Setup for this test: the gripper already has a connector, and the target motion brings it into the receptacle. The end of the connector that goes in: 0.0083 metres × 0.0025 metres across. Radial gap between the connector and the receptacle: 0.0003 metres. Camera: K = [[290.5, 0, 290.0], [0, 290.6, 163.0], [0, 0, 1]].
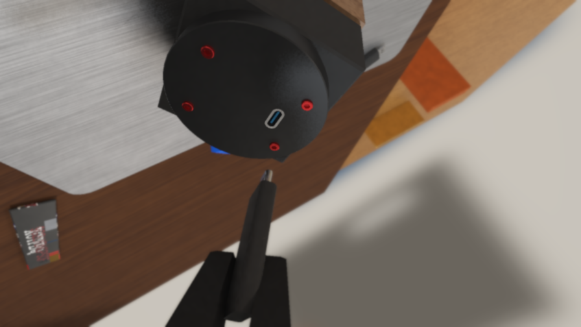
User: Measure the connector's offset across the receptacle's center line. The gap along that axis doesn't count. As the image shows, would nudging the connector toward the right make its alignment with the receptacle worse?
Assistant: Yes
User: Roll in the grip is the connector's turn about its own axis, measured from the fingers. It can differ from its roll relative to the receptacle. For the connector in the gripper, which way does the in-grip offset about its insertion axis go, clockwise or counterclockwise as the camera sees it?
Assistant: clockwise
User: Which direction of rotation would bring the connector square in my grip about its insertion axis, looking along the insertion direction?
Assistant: Counterclockwise
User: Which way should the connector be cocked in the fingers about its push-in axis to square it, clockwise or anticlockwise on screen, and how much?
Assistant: anticlockwise, 24.2°
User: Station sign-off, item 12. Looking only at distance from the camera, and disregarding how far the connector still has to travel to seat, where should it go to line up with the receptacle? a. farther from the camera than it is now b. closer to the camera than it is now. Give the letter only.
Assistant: b
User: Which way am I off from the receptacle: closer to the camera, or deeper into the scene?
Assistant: Deeper into the scene.
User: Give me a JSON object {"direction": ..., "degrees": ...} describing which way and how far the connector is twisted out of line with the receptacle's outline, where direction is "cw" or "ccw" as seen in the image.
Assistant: {"direction": "ccw", "degrees": 5.4}
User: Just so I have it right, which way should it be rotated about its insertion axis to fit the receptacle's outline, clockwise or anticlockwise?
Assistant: Clockwise
